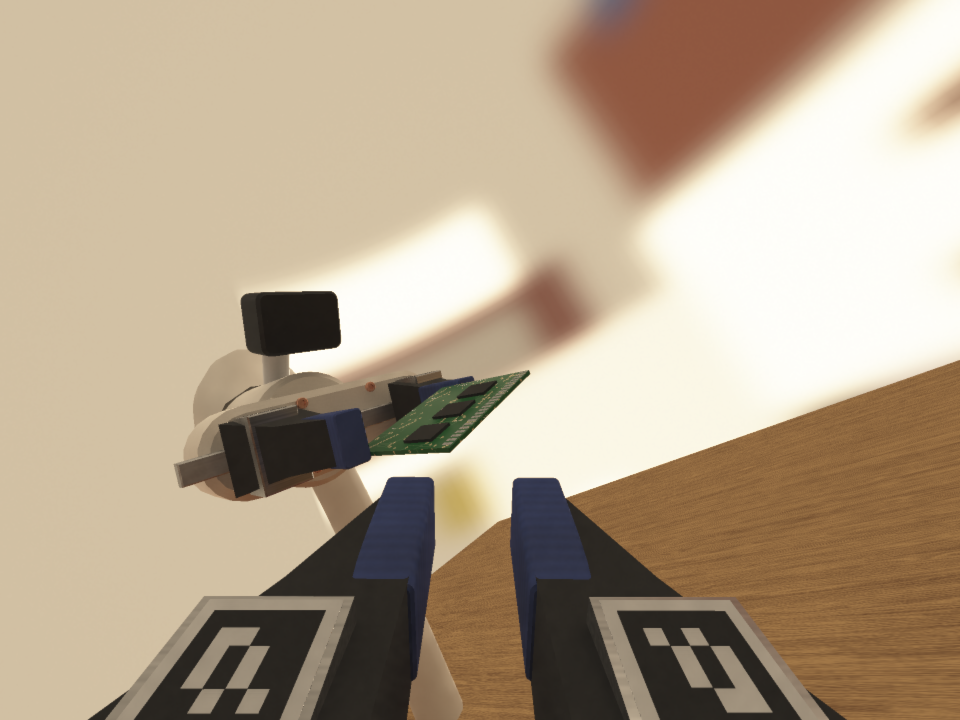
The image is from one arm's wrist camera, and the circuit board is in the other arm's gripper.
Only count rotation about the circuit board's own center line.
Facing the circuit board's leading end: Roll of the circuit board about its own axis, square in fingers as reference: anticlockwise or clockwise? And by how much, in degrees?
anticlockwise, 16.1°

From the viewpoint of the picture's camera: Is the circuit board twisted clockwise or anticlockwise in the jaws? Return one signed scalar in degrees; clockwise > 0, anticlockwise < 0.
-16.1

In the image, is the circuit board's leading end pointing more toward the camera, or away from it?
toward
